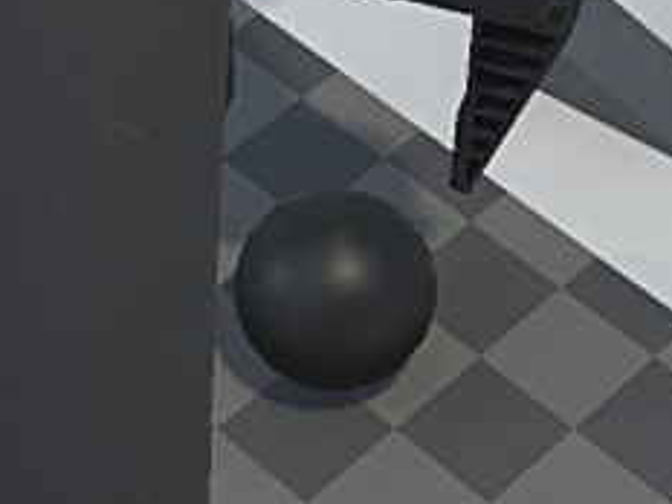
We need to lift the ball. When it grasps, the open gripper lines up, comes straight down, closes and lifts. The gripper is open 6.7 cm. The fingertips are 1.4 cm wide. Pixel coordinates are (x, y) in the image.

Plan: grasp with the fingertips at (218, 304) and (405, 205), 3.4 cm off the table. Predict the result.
It's held firmly, and lifts cleanly.
